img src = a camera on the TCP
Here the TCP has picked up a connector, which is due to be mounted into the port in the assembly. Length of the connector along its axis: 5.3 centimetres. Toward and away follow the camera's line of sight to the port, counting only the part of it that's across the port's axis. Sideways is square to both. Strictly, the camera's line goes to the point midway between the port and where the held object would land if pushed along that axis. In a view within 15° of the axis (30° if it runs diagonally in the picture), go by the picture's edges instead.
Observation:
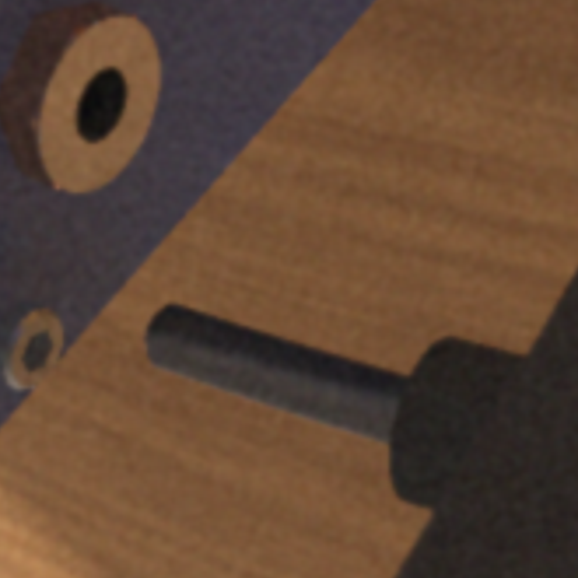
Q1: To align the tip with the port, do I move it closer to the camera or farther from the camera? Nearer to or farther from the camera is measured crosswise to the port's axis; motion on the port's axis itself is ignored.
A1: closer
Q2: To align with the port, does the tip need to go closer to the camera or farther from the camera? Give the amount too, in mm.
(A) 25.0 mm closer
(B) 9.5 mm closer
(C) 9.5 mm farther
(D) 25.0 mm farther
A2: B
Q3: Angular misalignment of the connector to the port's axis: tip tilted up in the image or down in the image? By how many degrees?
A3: 6° down
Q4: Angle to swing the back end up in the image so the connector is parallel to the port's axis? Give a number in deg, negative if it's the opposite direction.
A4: -6
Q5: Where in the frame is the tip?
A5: x=158, y=332
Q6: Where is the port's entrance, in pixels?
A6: x=101, y=105
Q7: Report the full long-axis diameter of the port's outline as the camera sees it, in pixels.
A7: 80
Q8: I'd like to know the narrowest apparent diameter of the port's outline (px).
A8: 47
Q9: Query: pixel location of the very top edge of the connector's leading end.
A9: x=165, y=310
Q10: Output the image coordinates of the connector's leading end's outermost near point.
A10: x=146, y=328
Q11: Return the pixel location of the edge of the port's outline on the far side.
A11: x=121, y=116
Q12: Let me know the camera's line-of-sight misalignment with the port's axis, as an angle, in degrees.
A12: 54
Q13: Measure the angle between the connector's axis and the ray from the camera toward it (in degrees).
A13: 57
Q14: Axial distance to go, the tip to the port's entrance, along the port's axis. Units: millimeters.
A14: 3.4 mm
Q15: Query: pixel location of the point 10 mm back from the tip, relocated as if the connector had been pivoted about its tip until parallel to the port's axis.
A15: x=300, y=398
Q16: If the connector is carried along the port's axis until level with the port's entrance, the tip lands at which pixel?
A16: x=114, y=310
